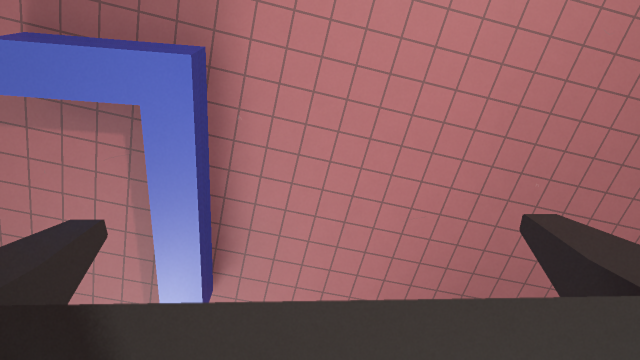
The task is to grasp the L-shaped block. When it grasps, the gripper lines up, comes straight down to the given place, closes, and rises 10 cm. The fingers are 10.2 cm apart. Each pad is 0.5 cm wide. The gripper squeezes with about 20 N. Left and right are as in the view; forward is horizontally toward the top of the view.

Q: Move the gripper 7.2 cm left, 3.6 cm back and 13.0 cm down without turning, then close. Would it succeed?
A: Yes.

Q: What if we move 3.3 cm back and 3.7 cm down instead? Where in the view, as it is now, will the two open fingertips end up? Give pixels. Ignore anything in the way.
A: [172, 251] and [455, 248]

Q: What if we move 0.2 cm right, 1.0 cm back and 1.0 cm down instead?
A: [137, 238] and [505, 233]
